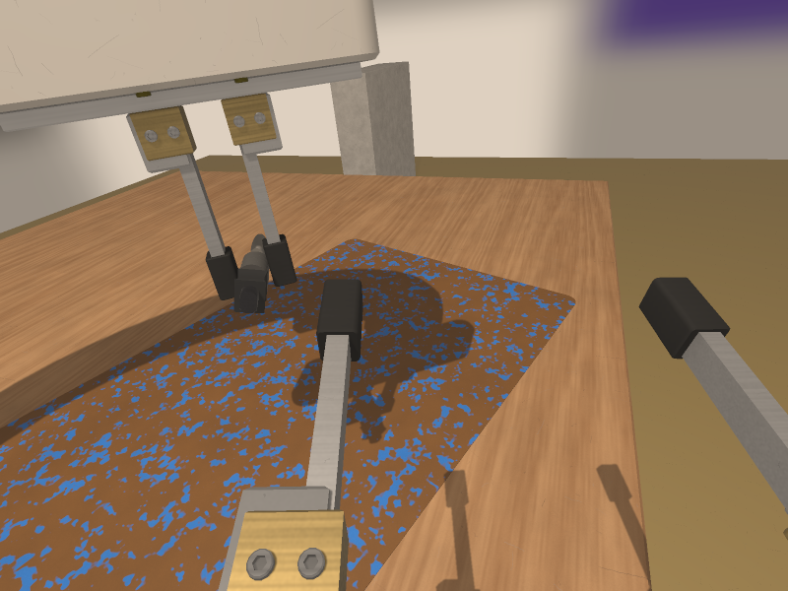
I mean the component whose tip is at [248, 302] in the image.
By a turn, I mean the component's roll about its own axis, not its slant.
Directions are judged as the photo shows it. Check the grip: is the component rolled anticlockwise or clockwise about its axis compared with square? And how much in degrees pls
17° clockwise
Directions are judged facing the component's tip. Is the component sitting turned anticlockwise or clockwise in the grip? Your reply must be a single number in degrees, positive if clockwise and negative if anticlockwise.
17
